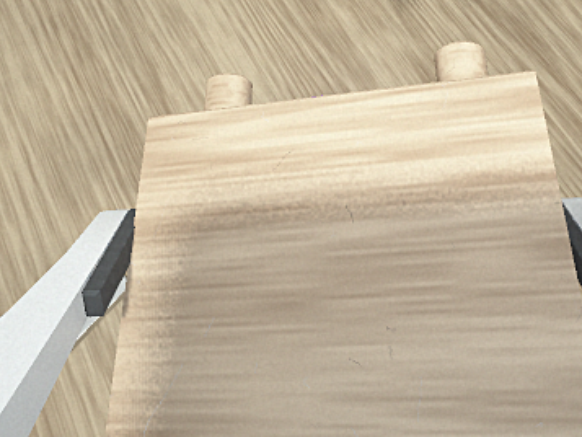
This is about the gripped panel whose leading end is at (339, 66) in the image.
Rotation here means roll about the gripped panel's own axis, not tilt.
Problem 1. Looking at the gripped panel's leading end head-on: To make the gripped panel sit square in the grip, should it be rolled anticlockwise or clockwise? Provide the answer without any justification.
Anticlockwise
